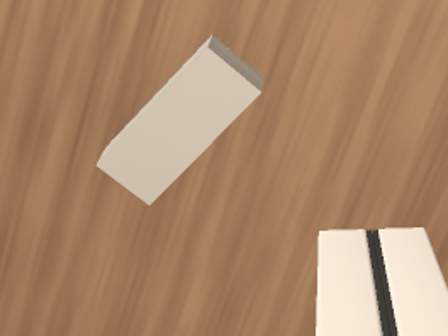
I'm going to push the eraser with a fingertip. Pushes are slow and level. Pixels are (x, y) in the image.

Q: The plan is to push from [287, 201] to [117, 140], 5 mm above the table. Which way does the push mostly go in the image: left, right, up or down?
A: left

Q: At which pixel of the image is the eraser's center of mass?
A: [180, 121]

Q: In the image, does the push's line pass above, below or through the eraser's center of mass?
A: Below it

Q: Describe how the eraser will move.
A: It slides, and turns clockwise by about 50° (seen from above).
